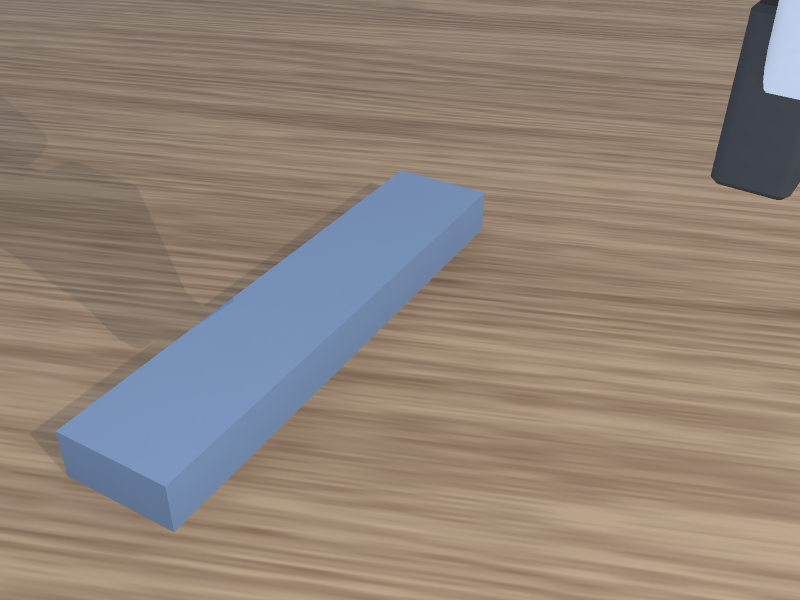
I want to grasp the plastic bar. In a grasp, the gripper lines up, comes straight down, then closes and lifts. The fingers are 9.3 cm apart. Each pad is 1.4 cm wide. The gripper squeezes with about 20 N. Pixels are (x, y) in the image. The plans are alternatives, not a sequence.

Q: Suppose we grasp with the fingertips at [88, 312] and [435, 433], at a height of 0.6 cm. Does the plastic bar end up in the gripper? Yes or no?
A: Yes

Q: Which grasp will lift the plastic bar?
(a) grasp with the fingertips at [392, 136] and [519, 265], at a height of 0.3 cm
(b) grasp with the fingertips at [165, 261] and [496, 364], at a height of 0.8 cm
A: (b)

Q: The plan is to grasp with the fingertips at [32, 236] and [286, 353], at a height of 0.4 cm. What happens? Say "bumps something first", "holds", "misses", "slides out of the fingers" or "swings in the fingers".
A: bumps something first

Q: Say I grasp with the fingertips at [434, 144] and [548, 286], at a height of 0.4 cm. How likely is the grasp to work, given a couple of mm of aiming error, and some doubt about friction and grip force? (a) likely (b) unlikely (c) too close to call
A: b

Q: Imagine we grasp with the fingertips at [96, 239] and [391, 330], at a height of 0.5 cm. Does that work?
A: Yes.

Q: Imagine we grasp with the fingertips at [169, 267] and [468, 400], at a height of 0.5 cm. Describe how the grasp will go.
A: It's held firmly, and lifts cleanly.
